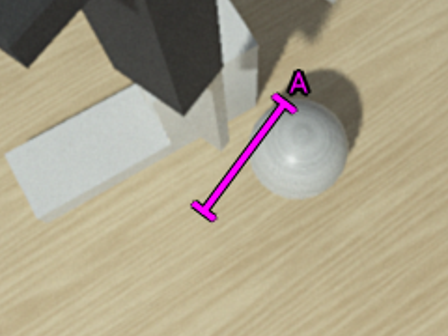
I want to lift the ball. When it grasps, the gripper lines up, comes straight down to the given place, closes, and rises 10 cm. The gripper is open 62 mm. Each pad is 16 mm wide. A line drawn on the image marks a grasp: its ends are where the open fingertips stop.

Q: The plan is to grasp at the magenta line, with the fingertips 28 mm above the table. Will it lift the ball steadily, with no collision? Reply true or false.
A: false
